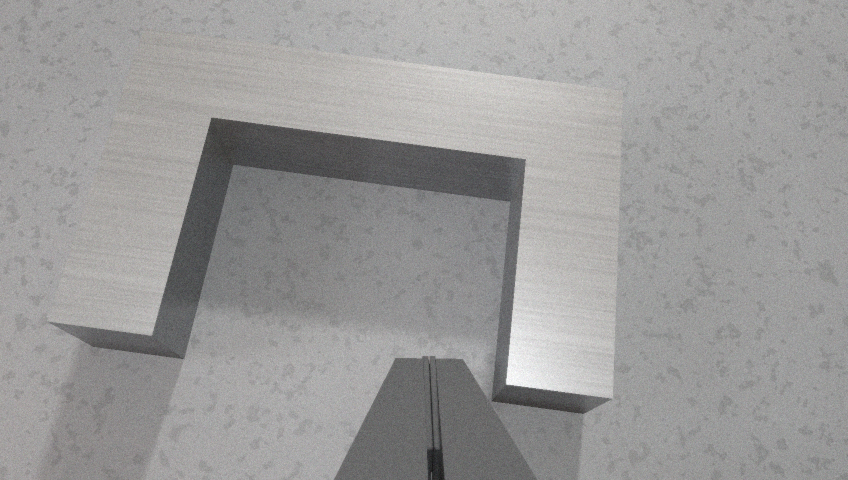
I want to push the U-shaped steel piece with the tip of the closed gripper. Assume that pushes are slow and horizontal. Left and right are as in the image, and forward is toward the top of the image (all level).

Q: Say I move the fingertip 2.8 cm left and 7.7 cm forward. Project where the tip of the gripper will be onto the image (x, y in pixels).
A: (318, 70)

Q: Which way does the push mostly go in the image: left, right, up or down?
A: up

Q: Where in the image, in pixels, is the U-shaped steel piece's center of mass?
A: (365, 185)

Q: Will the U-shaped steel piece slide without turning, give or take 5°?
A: Yes.

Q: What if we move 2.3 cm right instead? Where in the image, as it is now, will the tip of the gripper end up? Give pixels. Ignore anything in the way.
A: (533, 372)
